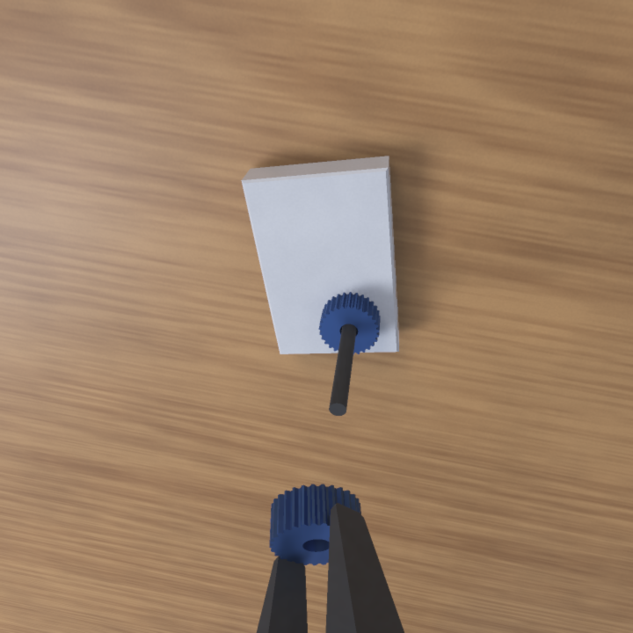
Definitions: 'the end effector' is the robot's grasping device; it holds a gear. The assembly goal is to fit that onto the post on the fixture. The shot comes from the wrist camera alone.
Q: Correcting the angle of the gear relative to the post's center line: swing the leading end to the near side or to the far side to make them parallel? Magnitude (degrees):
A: far side, 6°
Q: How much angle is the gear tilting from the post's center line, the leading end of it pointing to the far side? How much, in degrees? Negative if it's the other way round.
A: -6
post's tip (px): [337, 409]
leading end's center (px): [315, 507]
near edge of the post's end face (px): [338, 403]
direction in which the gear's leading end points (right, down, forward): [-0.03, -0.66, 0.75]
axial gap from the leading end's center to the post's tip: 35 mm
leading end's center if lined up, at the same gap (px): [323, 507]
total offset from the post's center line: 2 mm
